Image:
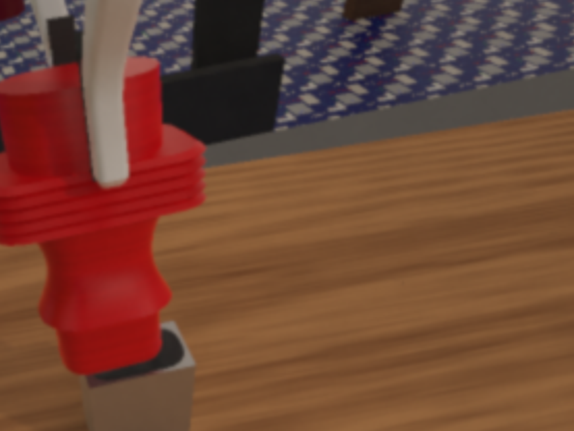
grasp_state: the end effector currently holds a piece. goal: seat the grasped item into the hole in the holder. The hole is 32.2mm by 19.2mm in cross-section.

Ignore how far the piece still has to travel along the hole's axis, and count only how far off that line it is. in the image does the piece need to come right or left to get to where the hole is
right

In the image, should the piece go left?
No

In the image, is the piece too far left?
Yes

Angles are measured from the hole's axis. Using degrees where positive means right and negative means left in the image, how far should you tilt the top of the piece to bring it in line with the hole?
3°

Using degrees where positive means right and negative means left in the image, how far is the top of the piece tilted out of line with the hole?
-3°

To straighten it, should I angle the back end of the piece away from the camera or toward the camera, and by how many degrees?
Toward the camera, 11 degrees
